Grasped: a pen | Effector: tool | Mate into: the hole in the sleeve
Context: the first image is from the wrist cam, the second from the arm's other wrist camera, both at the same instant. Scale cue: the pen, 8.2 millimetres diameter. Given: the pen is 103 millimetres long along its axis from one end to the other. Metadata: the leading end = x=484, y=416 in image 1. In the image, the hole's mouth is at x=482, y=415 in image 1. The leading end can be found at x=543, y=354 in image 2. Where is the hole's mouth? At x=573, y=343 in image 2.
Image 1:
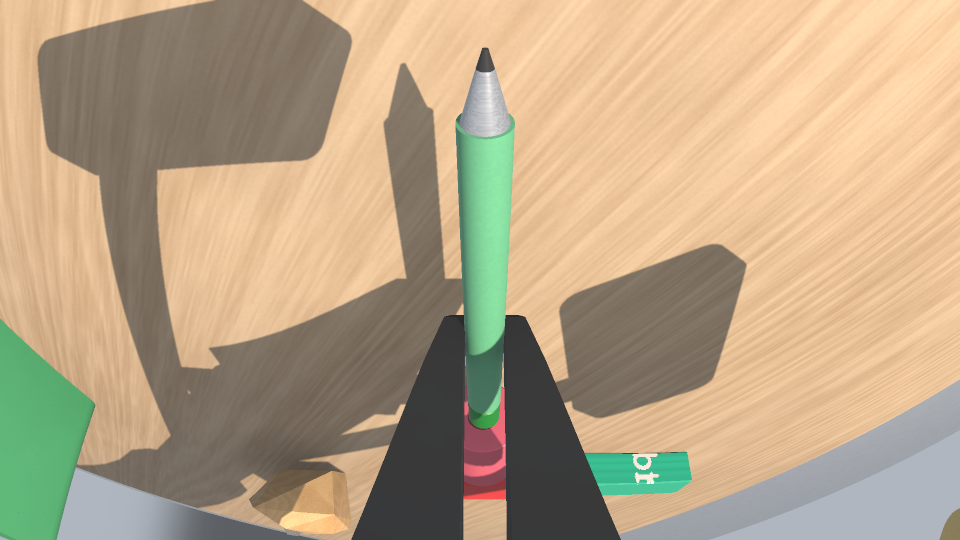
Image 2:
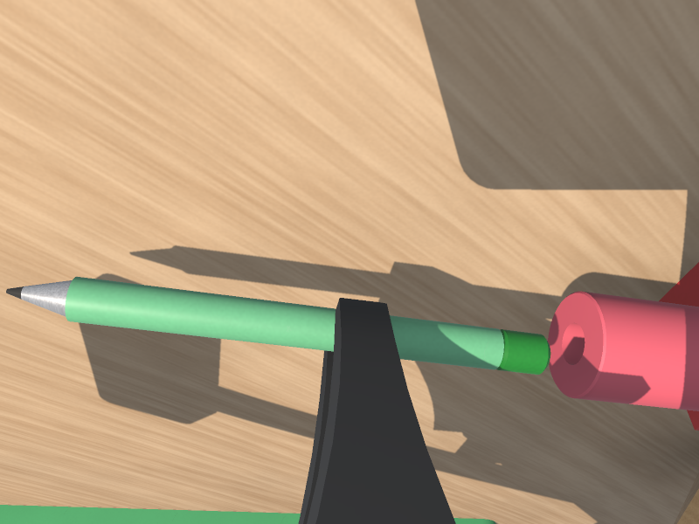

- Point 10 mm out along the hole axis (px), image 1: x=482, y=400
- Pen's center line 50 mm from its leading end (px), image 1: x=484, y=304
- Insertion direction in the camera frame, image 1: [0.00, 0.65, 0.76]
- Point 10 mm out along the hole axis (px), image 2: x=528, y=338
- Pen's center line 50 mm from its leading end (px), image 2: x=299, y=325
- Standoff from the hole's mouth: 7.8 mm
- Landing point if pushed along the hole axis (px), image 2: x=578, y=358
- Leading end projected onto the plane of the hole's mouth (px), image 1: x=484, y=427
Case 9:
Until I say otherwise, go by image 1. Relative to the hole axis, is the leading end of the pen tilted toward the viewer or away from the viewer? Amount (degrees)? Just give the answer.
Toward, 0.4°
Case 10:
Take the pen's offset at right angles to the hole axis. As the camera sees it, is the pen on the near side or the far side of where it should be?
the near side
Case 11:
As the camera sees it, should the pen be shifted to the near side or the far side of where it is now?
the far side
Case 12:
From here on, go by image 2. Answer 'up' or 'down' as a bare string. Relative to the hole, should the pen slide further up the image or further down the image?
up
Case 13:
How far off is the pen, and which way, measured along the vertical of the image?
3.0 mm toward the bottom
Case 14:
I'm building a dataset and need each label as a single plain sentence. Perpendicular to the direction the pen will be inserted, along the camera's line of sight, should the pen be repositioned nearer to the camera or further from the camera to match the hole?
It should be repositioned further from the camera.
